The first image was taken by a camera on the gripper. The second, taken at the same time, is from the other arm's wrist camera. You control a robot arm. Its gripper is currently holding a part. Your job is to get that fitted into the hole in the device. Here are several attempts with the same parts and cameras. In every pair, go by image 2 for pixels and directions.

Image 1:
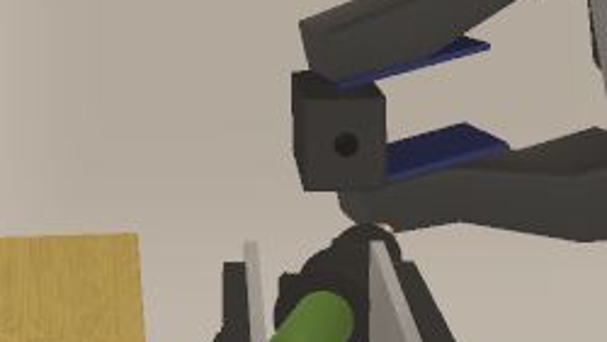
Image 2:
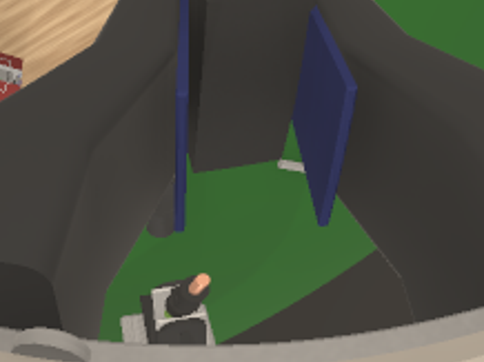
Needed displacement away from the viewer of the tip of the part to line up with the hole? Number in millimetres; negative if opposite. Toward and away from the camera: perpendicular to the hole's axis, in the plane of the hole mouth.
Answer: -1.3
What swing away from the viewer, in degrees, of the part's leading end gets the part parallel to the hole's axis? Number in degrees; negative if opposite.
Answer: 12.7
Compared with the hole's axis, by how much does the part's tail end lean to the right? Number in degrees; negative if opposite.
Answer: -8.2
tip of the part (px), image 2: (203, 279)
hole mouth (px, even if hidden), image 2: (227, 141)
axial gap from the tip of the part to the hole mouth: 62.4 mm

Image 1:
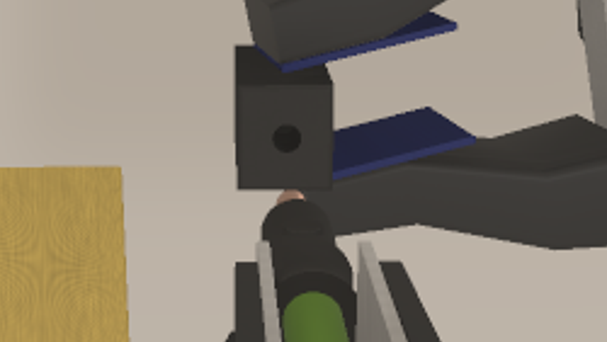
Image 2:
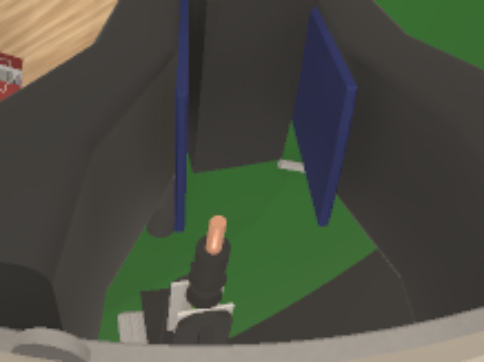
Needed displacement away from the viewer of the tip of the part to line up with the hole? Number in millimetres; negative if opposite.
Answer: -1.4
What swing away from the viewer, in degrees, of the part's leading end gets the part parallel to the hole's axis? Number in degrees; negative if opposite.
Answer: 0.0
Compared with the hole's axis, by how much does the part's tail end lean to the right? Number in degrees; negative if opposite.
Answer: 0.0
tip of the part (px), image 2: (218, 221)
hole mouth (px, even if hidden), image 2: (227, 141)
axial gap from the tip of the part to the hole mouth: 30.9 mm
